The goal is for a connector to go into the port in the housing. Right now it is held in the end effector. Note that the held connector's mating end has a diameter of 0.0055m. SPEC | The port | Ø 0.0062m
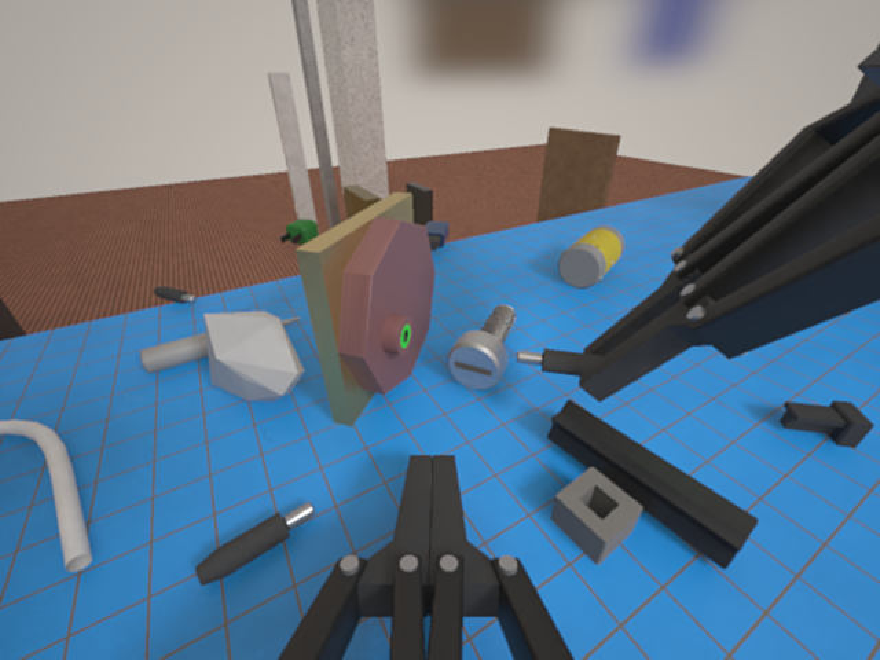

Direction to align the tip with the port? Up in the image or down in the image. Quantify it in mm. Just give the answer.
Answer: 0.1 mm down
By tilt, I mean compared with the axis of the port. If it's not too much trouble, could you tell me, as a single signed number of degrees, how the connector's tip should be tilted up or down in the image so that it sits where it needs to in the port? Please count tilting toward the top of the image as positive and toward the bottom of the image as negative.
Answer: +3.1°
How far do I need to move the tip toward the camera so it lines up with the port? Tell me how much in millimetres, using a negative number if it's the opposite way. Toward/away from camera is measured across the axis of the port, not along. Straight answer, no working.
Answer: 0.0
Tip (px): (516, 356)
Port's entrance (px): (405, 336)
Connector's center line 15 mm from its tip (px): (552, 361)
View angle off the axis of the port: 69.4°
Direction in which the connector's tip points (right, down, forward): [-0.97, -0.12, 0.19]
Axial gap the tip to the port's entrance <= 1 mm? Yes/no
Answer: No
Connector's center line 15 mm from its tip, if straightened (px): (552, 363)
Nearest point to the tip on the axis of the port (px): (516, 356)
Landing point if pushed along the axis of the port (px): (405, 336)
